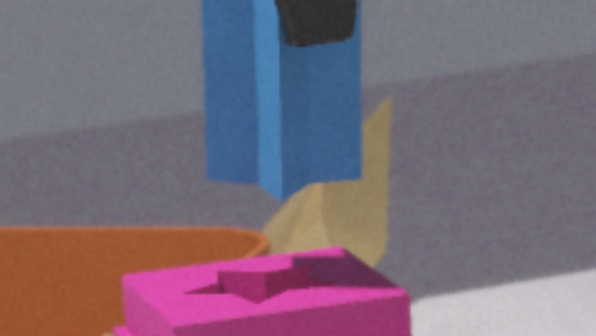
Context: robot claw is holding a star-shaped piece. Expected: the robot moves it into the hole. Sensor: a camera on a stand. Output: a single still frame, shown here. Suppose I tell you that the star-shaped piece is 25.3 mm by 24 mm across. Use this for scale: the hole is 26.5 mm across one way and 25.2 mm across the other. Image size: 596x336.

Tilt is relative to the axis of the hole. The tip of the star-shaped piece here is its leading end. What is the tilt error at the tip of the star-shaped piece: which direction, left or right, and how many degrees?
Left, 2.7°

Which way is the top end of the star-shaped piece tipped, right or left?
It's tipped right.

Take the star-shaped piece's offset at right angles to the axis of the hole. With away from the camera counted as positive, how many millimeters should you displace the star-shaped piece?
-6 mm

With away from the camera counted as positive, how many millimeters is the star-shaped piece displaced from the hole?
6 mm

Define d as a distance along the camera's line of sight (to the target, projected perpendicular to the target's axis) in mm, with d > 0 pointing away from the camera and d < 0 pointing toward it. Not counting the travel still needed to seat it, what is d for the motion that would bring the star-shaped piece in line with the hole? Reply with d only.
-6

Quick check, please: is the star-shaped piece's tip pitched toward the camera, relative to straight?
No

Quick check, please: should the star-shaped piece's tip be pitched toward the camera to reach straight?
Yes

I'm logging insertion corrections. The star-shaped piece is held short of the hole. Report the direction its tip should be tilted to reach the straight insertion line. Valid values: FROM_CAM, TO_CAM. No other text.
TO_CAM

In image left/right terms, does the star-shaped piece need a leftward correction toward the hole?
Yes

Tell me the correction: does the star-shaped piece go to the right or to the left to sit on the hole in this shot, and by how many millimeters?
To the left, 5 millimeters
